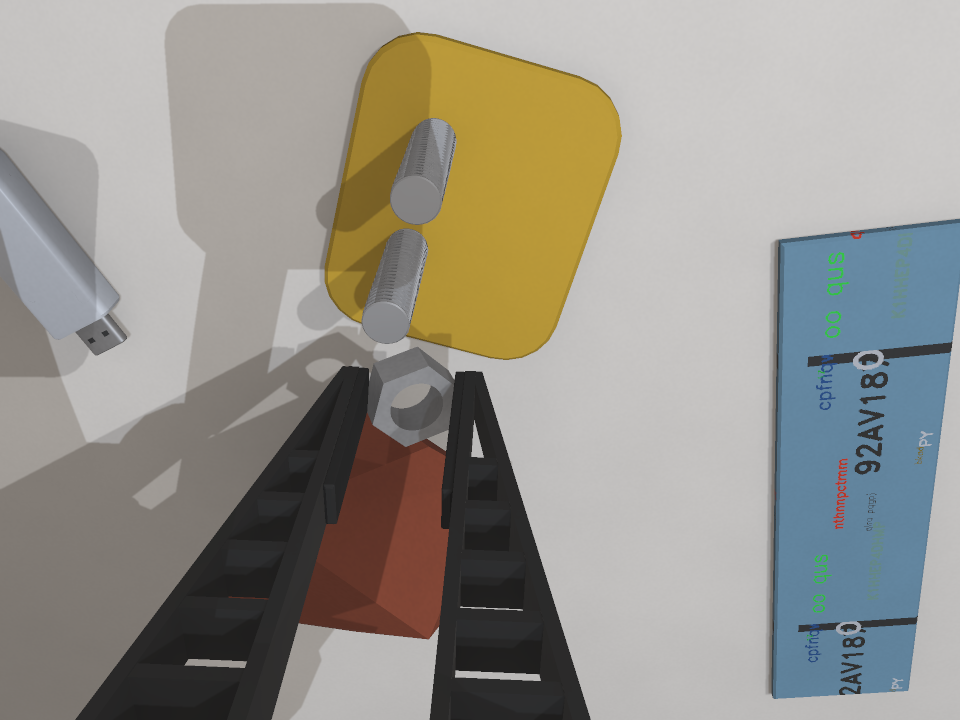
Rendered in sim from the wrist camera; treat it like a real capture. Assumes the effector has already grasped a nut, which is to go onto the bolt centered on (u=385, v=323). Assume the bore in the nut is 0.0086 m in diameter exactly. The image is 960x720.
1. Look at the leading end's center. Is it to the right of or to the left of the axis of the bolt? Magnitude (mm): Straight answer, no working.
Right, 5.7 mm

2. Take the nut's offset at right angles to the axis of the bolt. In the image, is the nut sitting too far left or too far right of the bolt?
Right

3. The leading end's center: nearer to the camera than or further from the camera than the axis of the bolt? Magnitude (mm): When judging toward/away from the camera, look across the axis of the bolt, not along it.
Further, 8.7 mm

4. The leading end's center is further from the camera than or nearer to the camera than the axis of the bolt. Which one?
Further

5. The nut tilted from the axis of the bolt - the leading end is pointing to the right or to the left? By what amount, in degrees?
Left, 21.0°

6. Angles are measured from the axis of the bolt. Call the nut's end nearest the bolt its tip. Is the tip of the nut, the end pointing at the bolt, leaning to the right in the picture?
No

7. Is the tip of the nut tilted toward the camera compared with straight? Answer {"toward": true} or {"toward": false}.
{"toward": false}

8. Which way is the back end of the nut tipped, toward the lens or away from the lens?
Toward the lens

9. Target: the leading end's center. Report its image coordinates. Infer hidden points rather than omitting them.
[405, 385]

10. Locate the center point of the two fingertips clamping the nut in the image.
[412, 386]

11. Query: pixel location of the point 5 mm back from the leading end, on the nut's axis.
[413, 401]

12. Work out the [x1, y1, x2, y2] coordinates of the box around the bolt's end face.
[361, 302, 409, 344]

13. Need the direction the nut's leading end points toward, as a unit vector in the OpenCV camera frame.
[-0.33, -0.48, 0.81]

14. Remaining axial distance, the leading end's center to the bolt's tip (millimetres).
2.7 mm

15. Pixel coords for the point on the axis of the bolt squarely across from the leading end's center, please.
[382, 331]

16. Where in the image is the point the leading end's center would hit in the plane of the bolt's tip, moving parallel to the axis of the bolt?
[407, 377]

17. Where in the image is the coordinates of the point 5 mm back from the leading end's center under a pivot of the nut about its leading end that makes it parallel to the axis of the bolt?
[401, 402]

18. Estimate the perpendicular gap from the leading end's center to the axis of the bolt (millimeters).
10.4 mm
